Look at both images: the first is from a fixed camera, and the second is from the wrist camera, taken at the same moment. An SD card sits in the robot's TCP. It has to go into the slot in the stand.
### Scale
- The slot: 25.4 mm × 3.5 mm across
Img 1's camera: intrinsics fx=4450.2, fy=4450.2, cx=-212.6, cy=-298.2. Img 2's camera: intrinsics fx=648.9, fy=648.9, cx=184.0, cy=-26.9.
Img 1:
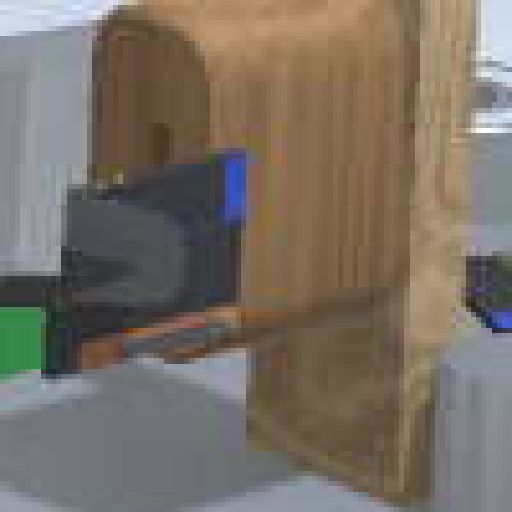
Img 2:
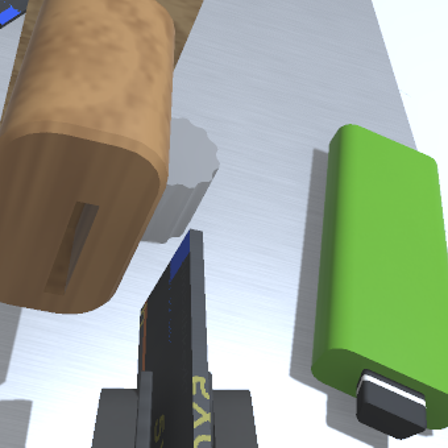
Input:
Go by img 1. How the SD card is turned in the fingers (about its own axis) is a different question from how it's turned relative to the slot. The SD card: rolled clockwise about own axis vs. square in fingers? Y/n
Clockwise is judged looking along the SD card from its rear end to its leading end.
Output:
yes
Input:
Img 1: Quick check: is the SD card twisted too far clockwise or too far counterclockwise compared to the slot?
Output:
clockwise
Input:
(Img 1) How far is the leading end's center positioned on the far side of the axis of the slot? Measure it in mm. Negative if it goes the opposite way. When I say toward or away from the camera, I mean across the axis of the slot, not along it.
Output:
-15
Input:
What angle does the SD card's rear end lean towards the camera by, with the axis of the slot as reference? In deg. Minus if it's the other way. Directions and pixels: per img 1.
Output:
2
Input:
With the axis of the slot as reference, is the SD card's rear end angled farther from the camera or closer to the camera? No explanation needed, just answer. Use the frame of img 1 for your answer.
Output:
closer
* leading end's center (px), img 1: [236, 239]
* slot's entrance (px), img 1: [158, 217]
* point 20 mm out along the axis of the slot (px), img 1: [42, 244]
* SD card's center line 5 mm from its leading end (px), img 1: [208, 246]
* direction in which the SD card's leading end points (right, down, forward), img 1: [0.78, -0.11, 0.62]
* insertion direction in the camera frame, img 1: [0.80, -0.10, 0.60]
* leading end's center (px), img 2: [169, 272]
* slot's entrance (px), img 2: [69, 251]
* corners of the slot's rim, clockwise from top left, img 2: [76, 201], [99, 206], [63, 295], [43, 291]
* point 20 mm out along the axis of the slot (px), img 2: [44, 390]
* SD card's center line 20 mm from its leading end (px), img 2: [168, 413]
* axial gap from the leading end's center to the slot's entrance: 1 mm
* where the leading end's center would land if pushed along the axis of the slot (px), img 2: [169, 265]
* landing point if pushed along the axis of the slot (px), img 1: [242, 238]
